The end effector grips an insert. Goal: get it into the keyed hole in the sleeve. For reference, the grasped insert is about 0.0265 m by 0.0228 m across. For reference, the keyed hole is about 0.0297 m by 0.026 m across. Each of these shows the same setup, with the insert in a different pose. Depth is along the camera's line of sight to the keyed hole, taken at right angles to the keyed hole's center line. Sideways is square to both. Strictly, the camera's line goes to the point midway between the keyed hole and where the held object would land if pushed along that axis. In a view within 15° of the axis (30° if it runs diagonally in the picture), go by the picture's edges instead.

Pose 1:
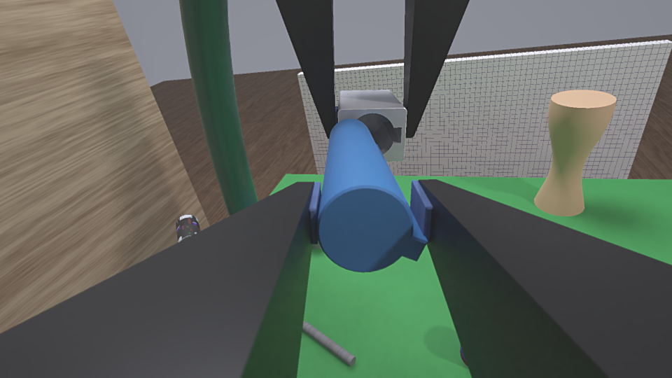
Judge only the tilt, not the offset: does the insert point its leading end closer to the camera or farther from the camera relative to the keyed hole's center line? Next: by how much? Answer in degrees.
5° farther
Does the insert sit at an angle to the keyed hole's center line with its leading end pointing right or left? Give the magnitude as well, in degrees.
2° left
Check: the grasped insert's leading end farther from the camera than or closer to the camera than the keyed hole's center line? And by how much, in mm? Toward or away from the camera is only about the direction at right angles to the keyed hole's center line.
2.7 mm closer
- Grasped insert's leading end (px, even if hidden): [350, 139]

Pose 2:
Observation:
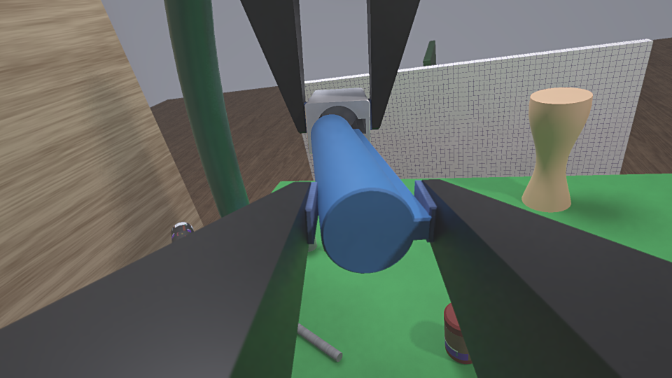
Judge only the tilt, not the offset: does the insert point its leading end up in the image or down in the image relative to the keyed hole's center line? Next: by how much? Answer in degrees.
1° down
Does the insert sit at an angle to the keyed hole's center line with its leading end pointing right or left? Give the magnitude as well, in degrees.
6° left
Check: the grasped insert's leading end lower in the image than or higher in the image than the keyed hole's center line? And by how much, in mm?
0.0 mm
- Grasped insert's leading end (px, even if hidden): [331, 135]

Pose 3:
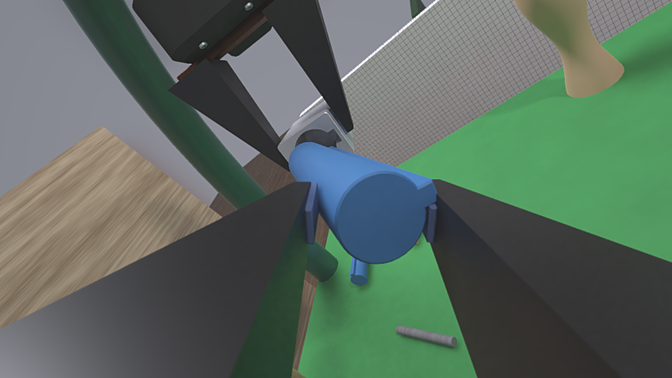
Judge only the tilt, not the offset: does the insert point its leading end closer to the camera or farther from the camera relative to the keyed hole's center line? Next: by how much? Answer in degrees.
14° farther
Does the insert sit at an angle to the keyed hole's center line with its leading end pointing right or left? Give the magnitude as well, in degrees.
10° left
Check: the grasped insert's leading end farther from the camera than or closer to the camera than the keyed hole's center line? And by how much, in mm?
1.2 mm farther
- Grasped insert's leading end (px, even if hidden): [309, 162]

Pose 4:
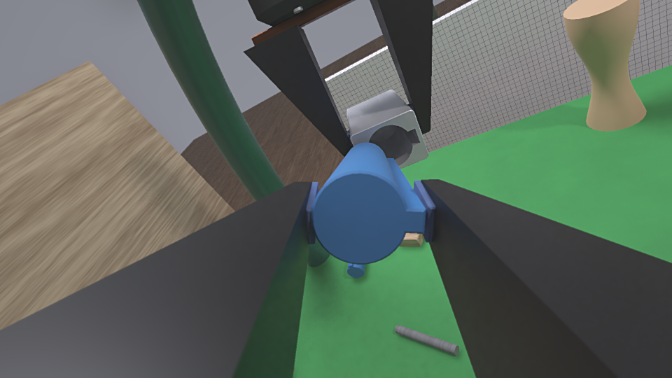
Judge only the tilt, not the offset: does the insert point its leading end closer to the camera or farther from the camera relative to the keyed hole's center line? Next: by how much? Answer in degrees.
15° farther
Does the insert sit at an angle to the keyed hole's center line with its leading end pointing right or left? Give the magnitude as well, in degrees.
1° right
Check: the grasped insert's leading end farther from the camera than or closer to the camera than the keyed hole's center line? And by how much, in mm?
0.1 mm farther
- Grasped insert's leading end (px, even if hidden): [366, 162]

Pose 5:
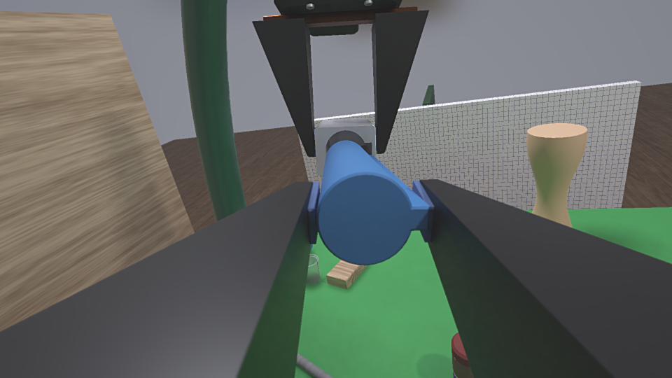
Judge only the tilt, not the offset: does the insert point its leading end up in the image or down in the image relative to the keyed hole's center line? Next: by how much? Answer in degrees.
4° down
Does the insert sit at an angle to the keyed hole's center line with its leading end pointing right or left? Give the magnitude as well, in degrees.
2° left
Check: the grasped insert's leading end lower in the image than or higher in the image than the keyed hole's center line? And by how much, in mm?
1.3 mm lower
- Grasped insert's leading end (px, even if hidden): [345, 160]

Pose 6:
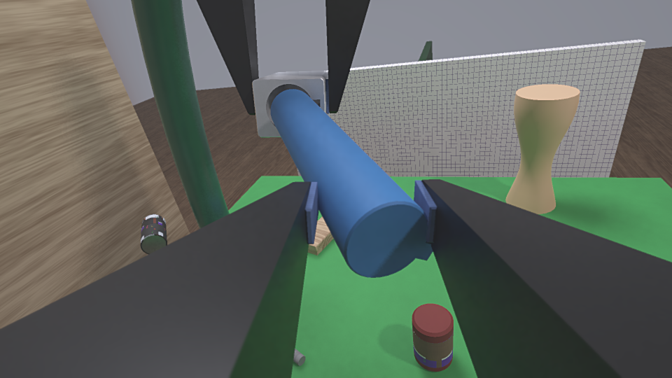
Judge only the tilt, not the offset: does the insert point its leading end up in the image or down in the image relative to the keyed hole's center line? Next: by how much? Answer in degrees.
7° up
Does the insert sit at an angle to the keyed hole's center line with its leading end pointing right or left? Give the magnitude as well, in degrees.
19° left
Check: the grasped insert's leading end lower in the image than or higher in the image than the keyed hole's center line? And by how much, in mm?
0.2 mm higher
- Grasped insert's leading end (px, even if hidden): [292, 111]

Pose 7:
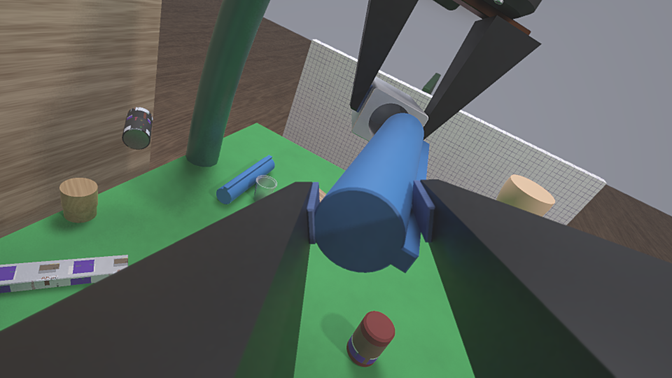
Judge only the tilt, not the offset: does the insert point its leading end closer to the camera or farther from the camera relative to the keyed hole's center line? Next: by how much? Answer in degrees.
9° farther
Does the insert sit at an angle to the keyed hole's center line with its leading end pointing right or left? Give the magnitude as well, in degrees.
10° right
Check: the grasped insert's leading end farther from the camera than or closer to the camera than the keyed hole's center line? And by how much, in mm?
0.3 mm closer
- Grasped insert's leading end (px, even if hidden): [402, 134]

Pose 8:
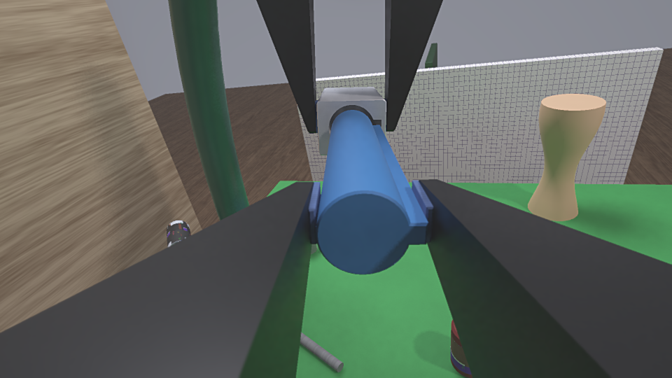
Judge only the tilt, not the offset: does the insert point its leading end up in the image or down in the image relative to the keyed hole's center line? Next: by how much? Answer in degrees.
0°
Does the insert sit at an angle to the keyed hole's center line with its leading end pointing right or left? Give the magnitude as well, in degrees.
0°
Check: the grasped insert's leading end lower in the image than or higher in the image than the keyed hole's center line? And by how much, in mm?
0.0 mm
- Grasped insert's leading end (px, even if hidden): [351, 130]
